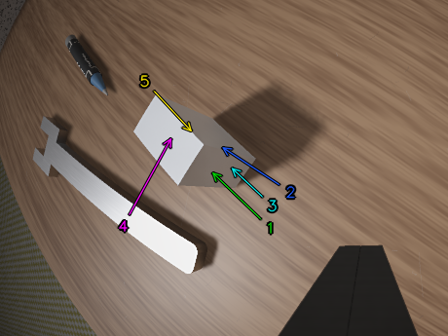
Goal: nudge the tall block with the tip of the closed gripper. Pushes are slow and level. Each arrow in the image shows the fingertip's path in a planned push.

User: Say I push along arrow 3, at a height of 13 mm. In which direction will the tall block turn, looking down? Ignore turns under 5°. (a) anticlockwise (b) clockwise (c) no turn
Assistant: c
